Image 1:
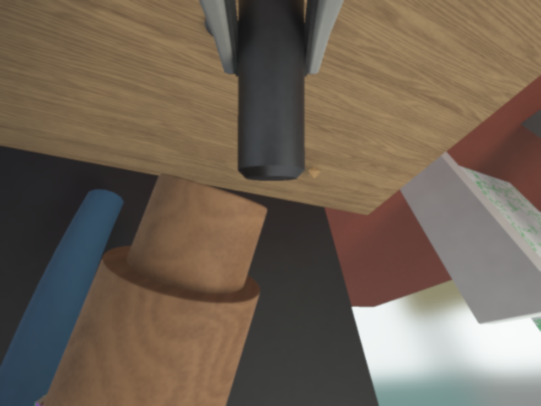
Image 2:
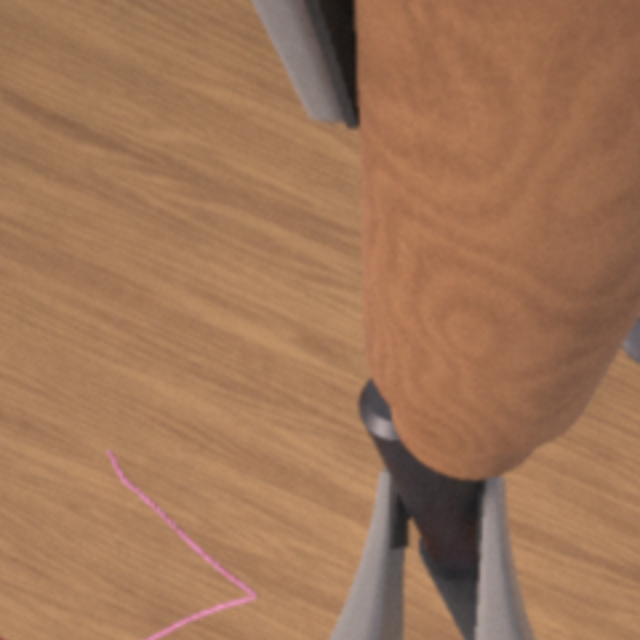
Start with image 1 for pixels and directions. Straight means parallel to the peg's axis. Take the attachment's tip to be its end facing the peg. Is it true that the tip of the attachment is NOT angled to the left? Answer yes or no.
yes

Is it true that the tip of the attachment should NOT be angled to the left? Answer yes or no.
no

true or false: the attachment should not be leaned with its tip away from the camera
true

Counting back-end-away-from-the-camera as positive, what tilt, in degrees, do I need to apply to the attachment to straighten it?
4 degrees

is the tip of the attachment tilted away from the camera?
yes

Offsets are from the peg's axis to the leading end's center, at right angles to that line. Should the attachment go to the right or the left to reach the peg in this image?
The right

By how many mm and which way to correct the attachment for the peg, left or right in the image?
12.8 mm right

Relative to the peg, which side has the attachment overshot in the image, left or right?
Left

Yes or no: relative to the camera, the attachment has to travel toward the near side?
No

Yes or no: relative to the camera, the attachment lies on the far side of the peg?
No

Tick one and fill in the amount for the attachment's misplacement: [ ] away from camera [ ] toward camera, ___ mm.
Toward camera, 4.5 mm
